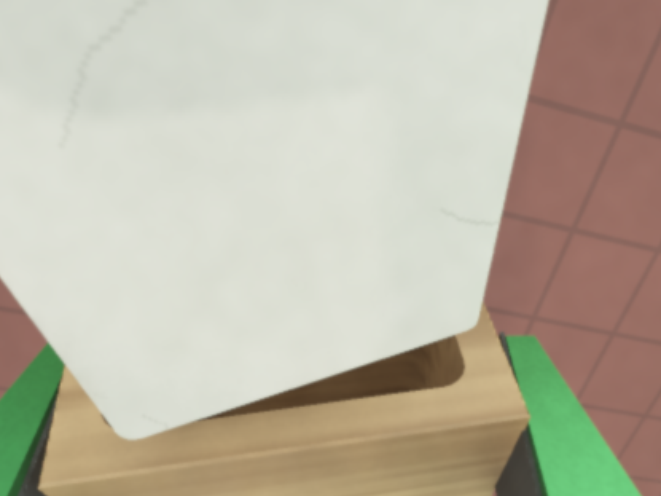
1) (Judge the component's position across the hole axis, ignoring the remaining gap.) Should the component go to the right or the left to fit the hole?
It should go to the left.
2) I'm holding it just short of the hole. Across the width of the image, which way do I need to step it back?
To the left.
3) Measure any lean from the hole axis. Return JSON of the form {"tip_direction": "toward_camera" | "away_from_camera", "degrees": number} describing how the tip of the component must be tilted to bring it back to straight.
{"tip_direction": "away_from_camera", "degrees": 2}
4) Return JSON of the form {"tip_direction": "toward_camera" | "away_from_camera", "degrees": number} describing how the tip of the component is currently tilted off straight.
{"tip_direction": "toward_camera", "degrees": 2}
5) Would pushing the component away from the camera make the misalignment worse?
No
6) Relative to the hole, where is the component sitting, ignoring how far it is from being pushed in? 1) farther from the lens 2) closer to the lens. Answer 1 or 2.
2
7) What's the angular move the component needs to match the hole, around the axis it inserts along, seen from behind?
13 degrees clockwise
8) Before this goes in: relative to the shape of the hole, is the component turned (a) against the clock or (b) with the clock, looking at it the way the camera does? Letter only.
a
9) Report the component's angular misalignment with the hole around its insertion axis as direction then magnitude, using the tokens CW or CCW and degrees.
CCW 13
